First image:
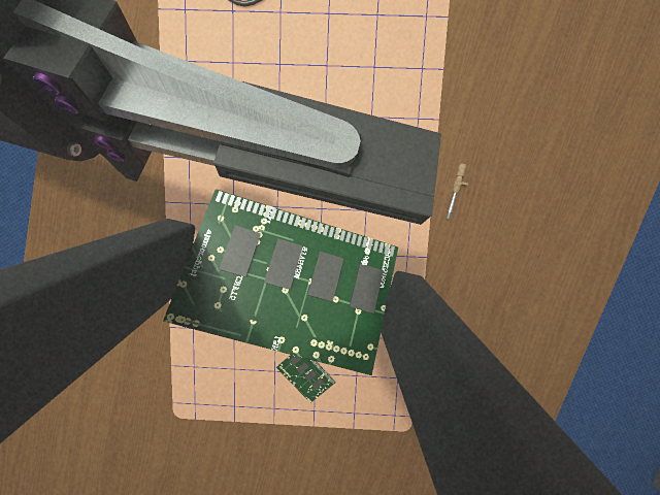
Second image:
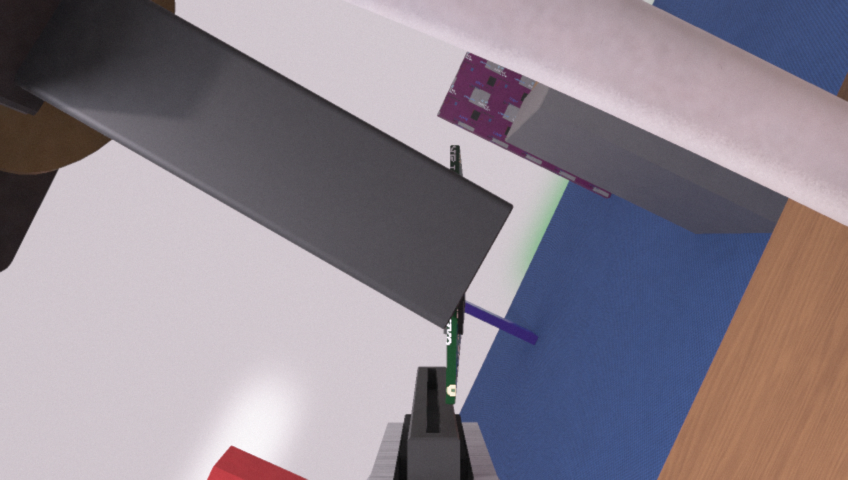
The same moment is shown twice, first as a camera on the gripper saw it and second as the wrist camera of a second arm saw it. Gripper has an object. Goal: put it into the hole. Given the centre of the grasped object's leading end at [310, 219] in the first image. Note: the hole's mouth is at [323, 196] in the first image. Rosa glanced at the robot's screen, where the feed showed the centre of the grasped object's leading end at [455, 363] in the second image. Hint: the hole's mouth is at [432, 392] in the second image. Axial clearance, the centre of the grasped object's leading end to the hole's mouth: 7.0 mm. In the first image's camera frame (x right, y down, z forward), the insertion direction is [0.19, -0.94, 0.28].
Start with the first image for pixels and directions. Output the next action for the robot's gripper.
Tilt the object's rear end 3° right, pivoting on its leading end. Twist it 4° counterclockwise, as seen from its rear end. Move the object 2.8 mm right and 5.1 mm towards the camera. Then guide it straight in.
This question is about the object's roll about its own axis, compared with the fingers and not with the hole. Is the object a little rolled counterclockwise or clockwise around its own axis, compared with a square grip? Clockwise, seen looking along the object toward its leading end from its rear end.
clockwise
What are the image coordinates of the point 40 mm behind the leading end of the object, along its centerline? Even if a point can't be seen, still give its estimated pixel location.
[274, 339]
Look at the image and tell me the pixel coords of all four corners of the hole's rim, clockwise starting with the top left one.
[225, 171], [419, 217], [416, 220], [226, 175]
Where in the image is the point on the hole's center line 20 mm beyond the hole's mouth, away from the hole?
[311, 254]
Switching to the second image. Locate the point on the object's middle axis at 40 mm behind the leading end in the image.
[458, 183]
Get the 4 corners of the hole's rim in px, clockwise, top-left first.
[427, 368], [436, 368], [441, 432], [425, 432]
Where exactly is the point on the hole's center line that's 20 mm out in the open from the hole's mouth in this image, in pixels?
[432, 303]
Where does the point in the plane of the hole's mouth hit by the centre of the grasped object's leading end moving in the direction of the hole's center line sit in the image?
[455, 394]
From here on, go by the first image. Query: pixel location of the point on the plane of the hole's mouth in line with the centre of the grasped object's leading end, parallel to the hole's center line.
[314, 200]
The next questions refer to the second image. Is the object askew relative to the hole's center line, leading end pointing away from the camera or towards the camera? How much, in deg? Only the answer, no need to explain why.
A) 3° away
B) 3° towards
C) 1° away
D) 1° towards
A
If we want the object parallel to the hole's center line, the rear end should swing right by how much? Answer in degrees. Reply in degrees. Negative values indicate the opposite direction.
-1
